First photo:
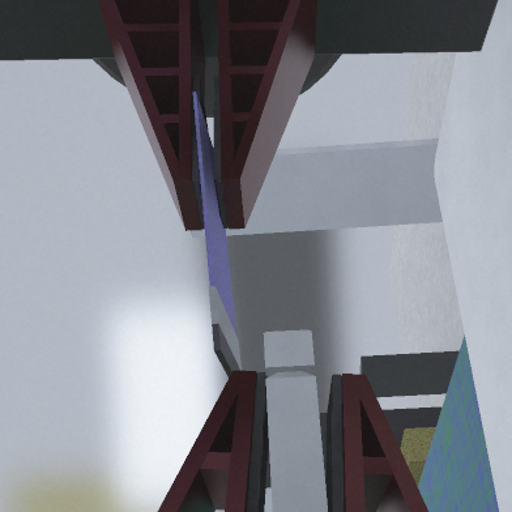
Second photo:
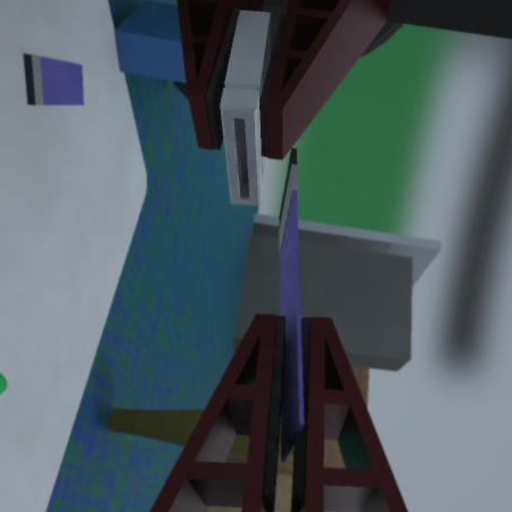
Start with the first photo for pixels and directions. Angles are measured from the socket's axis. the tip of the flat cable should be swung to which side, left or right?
left

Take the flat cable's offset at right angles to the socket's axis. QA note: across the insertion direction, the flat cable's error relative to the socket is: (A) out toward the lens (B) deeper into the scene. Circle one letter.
B

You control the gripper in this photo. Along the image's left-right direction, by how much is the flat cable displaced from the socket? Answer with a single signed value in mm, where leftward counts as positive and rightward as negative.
+8.0 mm
